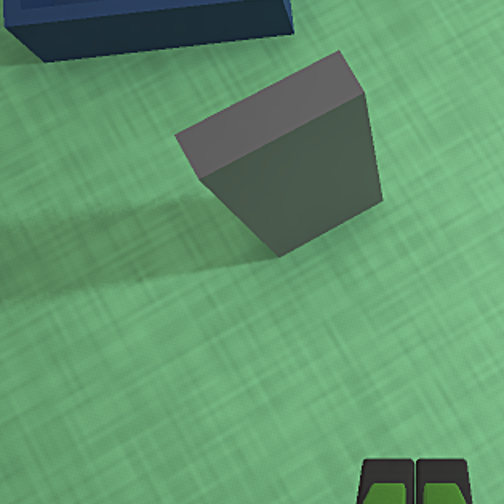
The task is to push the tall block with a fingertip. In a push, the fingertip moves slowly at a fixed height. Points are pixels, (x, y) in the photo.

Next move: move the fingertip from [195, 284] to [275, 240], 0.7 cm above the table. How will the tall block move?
It slides along with almost no turn.
